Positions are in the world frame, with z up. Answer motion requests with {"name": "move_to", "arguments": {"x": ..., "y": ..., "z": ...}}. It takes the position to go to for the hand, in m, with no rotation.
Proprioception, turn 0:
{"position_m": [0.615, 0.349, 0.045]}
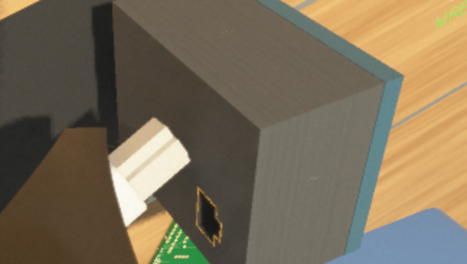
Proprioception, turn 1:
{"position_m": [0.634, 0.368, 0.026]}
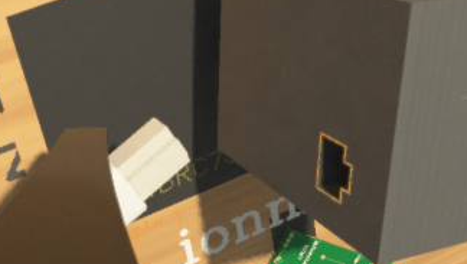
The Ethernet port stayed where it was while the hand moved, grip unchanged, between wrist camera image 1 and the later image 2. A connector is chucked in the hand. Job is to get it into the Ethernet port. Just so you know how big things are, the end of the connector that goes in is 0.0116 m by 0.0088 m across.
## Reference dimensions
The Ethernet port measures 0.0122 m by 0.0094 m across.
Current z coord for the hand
0.026

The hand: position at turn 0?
[0.615, 0.349, 0.045]

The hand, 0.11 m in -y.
{"name": "move_to", "arguments": {"x": 0.634, "y": 0.258, "z": 0.026}}
